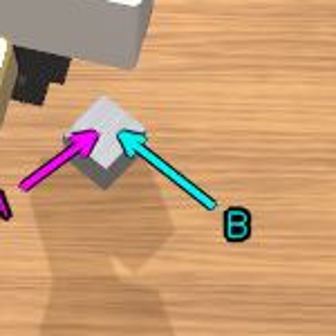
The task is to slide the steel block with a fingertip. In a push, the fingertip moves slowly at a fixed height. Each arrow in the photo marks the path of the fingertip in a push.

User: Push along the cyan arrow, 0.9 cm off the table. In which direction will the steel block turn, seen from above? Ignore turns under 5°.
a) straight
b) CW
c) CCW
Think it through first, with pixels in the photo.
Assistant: The push goes from (211, 205) to (122, 135).
In the photo, it goes mostly left.
The center of mass is at (104, 143).
The push's line passes above the center of mass.
Pushing left, above the center of mass, turns it counterclockwise.
Answer: c
